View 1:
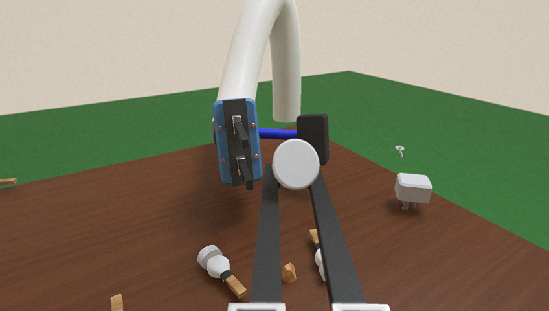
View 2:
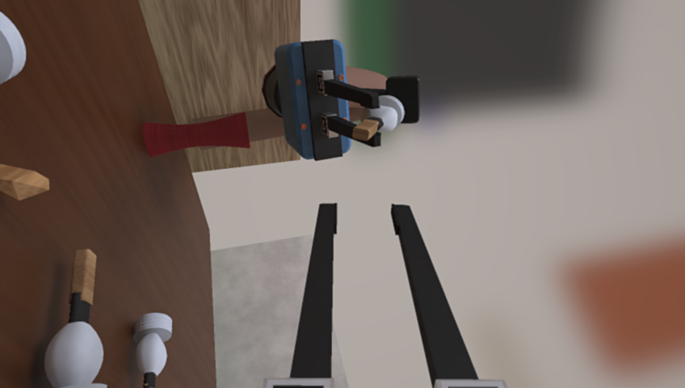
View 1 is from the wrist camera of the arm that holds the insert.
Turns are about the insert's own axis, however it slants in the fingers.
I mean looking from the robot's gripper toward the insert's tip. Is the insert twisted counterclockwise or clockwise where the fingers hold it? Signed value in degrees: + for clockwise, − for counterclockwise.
-10

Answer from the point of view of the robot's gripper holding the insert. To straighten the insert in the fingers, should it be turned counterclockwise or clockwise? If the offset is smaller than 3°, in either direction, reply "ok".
Clockwise

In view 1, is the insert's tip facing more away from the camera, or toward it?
Away

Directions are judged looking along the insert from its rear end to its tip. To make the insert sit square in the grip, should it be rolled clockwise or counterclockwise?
Clockwise

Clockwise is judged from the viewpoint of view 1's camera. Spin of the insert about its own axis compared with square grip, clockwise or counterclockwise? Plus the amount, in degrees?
Counterclockwise, 10°
